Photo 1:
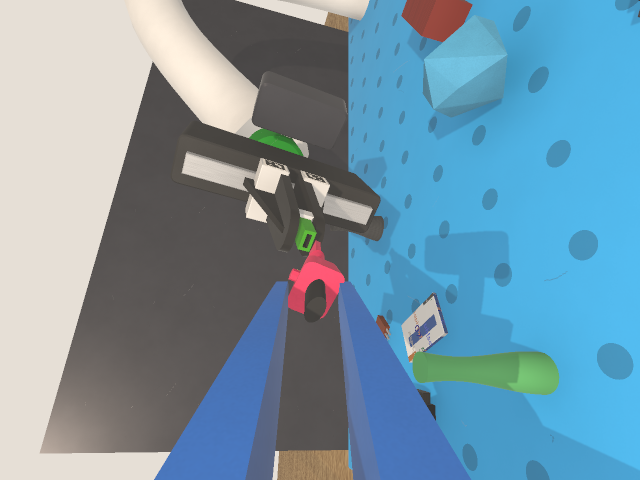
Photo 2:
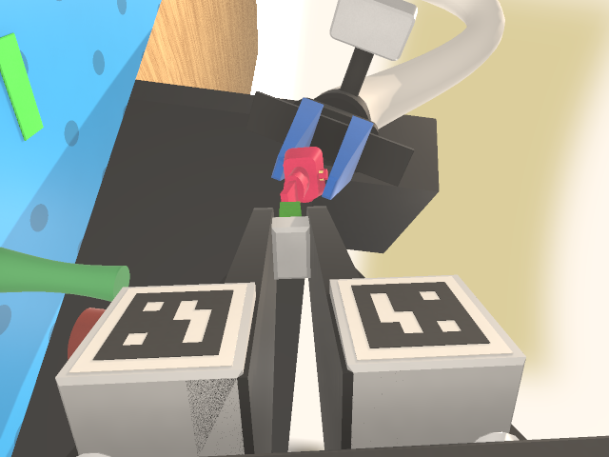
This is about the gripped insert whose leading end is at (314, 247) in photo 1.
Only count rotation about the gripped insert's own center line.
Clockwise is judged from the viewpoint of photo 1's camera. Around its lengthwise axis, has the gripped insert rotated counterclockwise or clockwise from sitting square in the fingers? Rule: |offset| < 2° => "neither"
clockwise

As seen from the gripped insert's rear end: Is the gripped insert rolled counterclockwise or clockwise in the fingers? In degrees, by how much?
clockwise, 25°

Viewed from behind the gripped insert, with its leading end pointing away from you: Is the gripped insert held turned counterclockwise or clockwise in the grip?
clockwise
